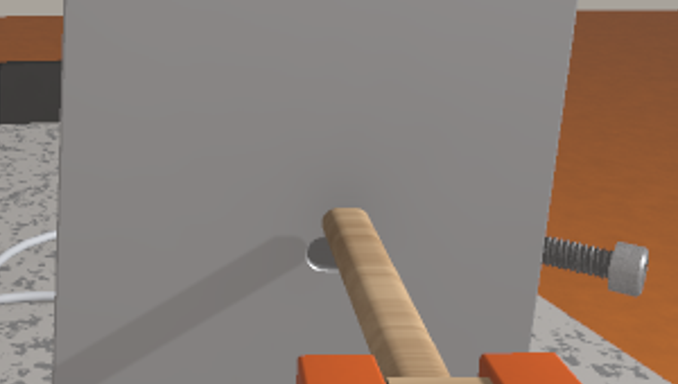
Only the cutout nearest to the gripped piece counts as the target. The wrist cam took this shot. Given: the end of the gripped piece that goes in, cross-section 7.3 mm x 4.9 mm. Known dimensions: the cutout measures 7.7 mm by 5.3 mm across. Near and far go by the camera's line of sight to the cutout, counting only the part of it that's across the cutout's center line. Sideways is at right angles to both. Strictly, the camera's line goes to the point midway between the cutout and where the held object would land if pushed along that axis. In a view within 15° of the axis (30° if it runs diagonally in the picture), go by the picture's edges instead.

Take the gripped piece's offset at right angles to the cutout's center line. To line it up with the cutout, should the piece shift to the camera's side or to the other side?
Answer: the other side

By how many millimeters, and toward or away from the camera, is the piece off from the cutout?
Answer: 5 mm toward the camera.

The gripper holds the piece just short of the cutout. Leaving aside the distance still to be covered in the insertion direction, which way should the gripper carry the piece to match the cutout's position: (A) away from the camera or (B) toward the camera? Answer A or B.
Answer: A

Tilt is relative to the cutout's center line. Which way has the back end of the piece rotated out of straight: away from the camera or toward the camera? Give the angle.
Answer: Toward the camera, 2°

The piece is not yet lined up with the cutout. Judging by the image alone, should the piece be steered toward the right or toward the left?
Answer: Toward the left
